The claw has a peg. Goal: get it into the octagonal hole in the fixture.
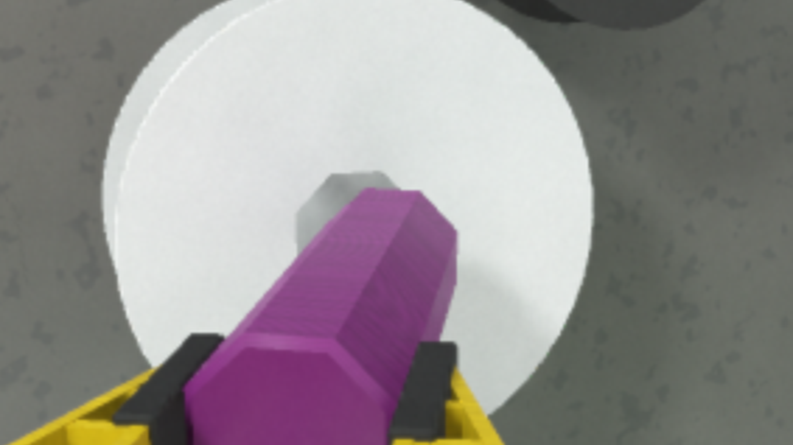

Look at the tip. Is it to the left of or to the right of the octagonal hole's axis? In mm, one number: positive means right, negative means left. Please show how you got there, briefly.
Tip at (391, 252), octagonal hole at (357, 233)
Gap along the axis ≈ 15.4 mm
Pushed straight in, it lands at (367, 233)
Its miss has a component of 10.5 px right
Scale that way ≈ 5.12 px/mm
Offset = 10.5 / 5.12 = 2.1 mm
So: 2.1
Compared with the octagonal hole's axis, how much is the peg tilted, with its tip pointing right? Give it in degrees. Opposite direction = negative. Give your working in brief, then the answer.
Tip at (391, 252)
50 mm back along its center line: (341, 344)
If it were straight, that would be at (503, 339)
The difference has a component of 152.3 px left
At about 7.12 px/mm, that's 152.3 / 7.12 = 21.4 mm
Its tail end leans asin(21.4 / 50) = 25° that way, so its tip points right
So: 25
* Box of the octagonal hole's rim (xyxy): [295, 171, 416, 295]
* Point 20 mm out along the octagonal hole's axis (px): (388, 259)
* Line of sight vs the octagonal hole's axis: 20°
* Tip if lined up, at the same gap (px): (380, 253)
